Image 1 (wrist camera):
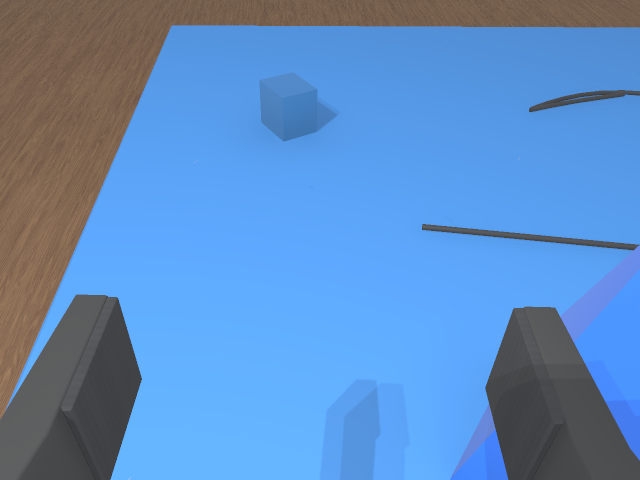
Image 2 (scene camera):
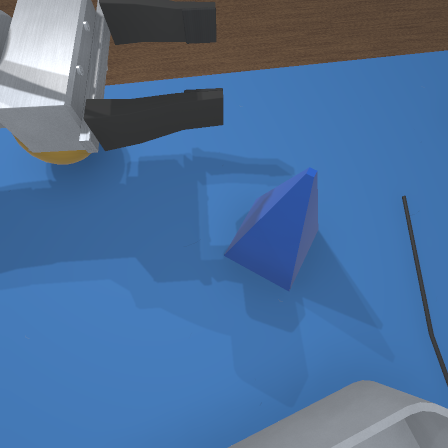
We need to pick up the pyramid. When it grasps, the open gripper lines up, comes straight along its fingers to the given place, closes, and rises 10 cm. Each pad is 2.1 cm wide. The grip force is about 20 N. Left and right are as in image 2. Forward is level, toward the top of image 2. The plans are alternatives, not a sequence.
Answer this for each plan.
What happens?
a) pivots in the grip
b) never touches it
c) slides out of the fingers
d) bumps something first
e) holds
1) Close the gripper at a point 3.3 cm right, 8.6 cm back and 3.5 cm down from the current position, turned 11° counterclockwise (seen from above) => c
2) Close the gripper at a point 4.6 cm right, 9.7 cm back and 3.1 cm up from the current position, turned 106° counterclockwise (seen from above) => b
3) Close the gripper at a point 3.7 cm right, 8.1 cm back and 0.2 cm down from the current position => c
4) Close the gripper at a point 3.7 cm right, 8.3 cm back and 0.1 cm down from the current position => c
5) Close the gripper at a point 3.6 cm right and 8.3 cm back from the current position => c
